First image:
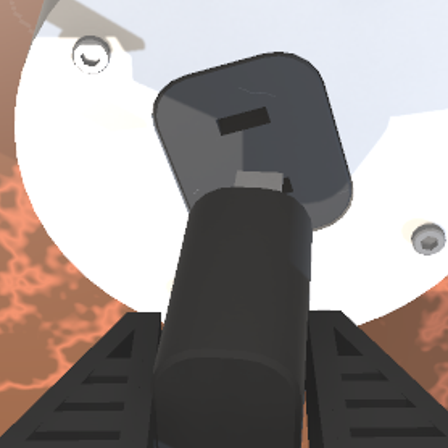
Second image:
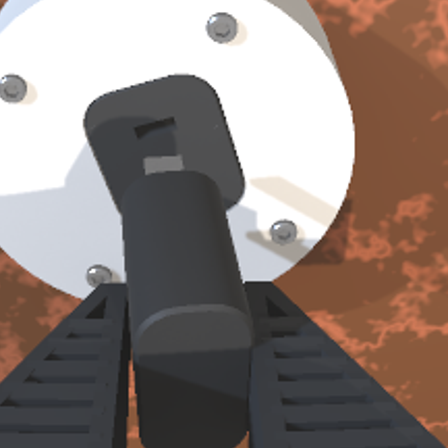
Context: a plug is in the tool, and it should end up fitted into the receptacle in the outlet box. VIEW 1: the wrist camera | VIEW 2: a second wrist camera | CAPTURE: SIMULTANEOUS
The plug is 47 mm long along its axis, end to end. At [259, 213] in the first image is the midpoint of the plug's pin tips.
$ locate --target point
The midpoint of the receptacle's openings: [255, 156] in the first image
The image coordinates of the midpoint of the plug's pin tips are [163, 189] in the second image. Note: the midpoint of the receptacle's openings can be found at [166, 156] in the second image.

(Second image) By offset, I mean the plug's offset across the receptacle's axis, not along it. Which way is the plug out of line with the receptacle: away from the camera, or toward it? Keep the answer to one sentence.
It is out of line toward the camera.
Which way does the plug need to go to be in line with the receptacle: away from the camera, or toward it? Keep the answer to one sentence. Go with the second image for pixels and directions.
It needs to go away from the camera.
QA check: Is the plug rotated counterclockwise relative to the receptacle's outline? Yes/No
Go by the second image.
No
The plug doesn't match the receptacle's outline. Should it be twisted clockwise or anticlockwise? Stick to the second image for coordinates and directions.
anticlockwise
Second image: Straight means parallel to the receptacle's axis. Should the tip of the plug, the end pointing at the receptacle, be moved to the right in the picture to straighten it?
Yes
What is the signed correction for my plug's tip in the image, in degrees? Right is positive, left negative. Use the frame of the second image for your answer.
5.9°
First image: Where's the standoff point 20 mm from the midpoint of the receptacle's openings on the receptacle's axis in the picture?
[258, 236]
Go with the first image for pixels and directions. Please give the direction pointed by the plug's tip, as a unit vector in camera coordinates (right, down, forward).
[0.09, -0.59, 0.80]
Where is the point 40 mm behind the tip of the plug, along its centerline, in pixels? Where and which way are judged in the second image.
[188, 355]
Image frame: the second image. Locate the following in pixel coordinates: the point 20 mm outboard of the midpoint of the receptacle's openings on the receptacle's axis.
[164, 220]
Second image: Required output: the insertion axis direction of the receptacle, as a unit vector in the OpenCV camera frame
[-0.01, -0.60, 0.80]
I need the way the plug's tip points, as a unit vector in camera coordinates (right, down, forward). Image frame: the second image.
[-0.11, -0.61, 0.79]
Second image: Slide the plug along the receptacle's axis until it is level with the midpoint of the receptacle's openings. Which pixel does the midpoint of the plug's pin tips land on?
[164, 150]
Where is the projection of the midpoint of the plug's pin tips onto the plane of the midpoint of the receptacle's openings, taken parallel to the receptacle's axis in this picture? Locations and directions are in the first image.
[257, 163]
